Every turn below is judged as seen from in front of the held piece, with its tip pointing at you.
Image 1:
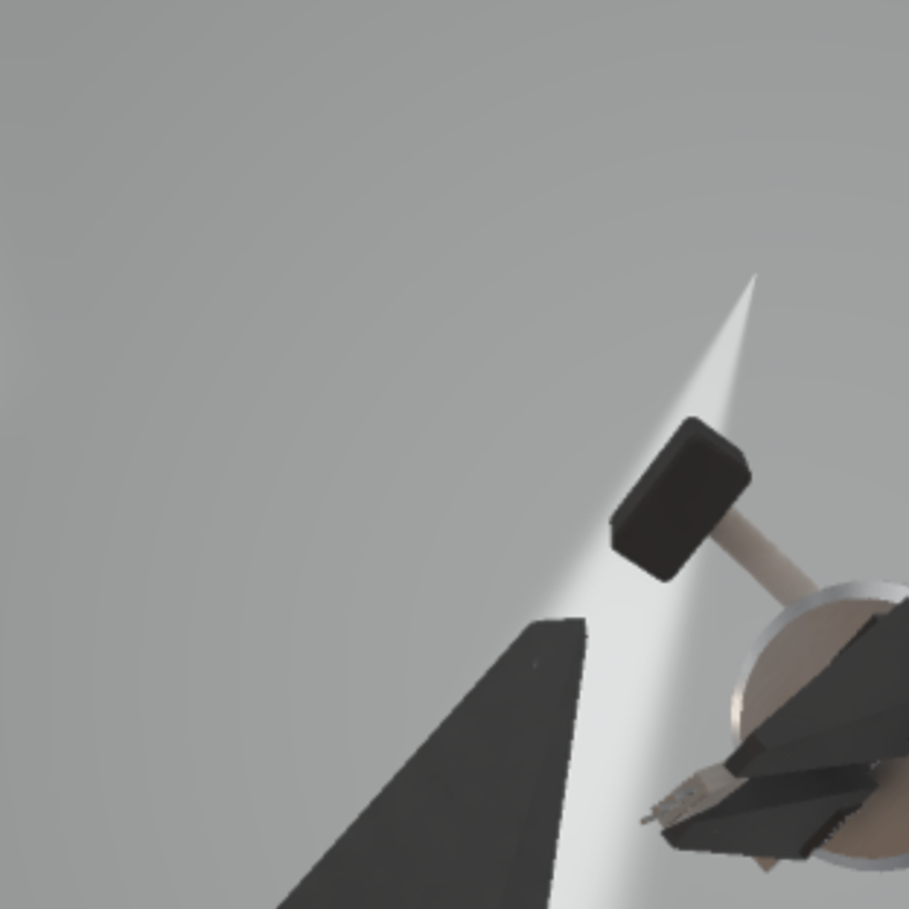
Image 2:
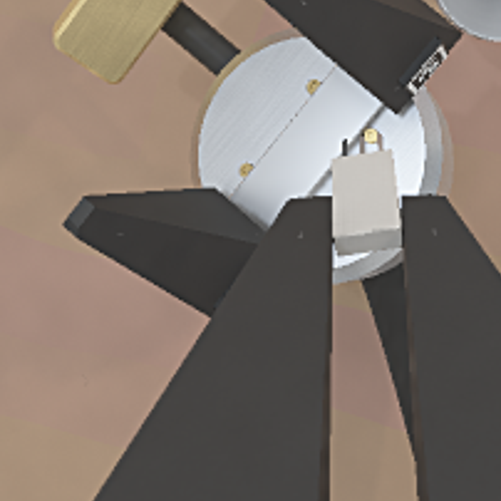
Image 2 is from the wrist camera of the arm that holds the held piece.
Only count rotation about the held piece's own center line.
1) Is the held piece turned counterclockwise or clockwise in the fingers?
clockwise
